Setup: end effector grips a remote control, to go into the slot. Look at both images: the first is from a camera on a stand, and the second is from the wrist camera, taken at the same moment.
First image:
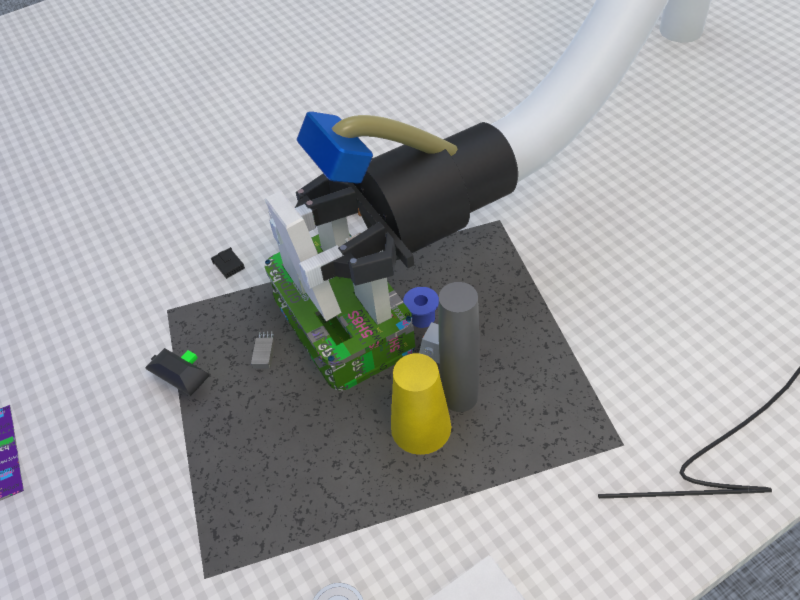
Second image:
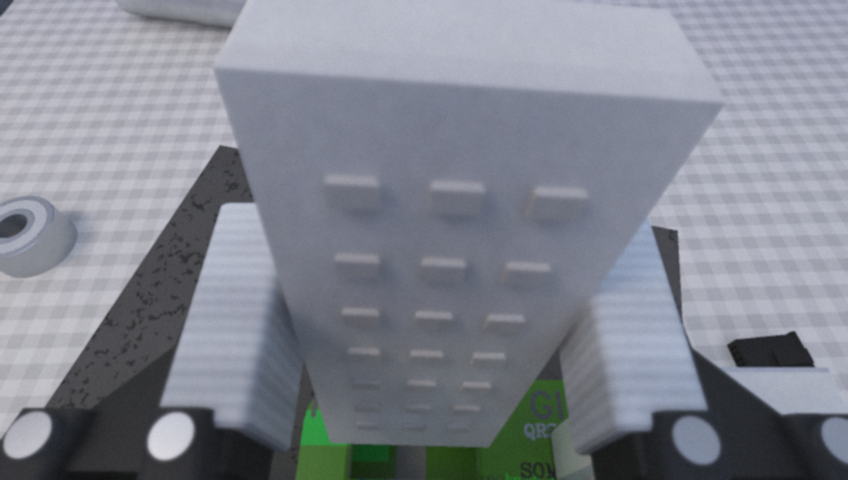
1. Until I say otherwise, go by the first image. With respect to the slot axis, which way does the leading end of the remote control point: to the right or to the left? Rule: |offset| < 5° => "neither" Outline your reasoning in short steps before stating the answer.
Leading end at [323, 302]
50 mm back along its center line: [305, 259]
If it were straight, that would be at [313, 260]
The difference has a component of 8.1 px to the left
At about 1.37 px/mm, that's 8.1 / 1.37 = 5.9 mm
Its tail end leans asin(5.9 / 50) = 7° that way, so its leading end points to the right
=> Right
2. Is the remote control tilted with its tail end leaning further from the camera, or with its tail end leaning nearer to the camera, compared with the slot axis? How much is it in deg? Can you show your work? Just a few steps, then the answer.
Leading end at [323, 302]
50 mm back along its center line: [305, 259]
If it were straight, that would be at [313, 260]
The difference has a component of 2.7 px further from the camera
At about 1.0 px/mm, that's 2.7 / 1.0 = 2.7 mm
Its tail end leans asin(2.7 / 50) = 3° that way, so its leading end points nearer to the camera
=> Further, 3°
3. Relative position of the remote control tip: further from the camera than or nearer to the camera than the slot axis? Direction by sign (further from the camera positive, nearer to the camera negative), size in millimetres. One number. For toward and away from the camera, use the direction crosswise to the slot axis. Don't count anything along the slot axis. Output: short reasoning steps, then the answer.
Leading end at [323, 302], slot at [333, 324]
Gap along the axis ≈ 30.4 mm
Pushed straight in, it lands at [328, 326]
Its miss has a component of 1.0 px nearer to the camera
Scale that way ≈ 0.97 px/mm
Offset = 1.0 / 0.97 = 1.0 mm
=> -1.0
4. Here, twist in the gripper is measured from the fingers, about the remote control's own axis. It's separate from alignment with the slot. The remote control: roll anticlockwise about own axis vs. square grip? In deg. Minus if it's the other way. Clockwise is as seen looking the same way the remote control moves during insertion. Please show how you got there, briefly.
Across its leading end, its midline runs from [317, 306] to [329, 299]
Square in the fingers, that would run from [317, 306] to [329, 299]
So it's rolled about 0°
=> 0
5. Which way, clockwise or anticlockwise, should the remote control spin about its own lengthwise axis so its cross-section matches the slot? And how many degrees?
0°
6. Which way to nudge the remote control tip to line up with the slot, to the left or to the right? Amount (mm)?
Right, 3.6 mm
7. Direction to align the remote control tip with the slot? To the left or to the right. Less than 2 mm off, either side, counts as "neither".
Right
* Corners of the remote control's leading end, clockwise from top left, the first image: [307, 292], [319, 285], [339, 313], [327, 320]
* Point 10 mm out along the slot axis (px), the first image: [331, 316]
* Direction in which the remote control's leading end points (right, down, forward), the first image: [0.20, 0.63, 0.75]
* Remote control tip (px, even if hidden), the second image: [410, 418]
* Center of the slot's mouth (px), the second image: [413, 453]
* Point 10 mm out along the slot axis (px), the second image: [412, 447]
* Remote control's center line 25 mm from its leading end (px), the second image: [416, 382]
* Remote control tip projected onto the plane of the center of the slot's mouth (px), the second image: [414, 440]
